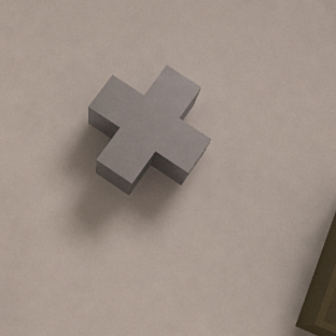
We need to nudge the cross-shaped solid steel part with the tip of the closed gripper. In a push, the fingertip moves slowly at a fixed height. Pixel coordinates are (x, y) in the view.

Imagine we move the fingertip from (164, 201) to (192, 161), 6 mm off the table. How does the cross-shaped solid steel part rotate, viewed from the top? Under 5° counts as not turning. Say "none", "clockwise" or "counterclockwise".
counterclockwise
